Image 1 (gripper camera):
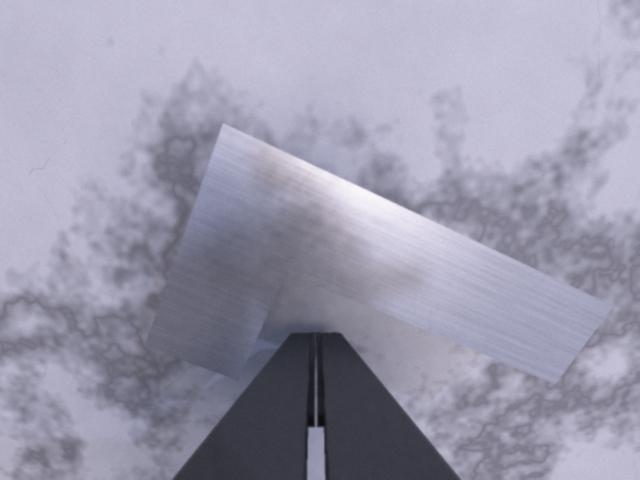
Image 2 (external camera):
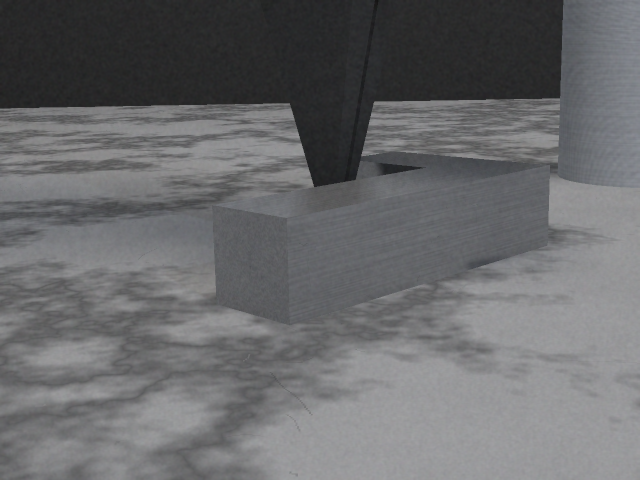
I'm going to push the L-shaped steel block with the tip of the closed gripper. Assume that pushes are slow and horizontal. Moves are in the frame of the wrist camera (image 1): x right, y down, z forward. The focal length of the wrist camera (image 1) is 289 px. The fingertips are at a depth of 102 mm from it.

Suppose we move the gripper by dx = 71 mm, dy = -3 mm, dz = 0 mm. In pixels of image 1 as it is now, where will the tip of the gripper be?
(515, 328)

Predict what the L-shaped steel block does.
It slides, and turns counterclockwise by about 10° (seen from above).
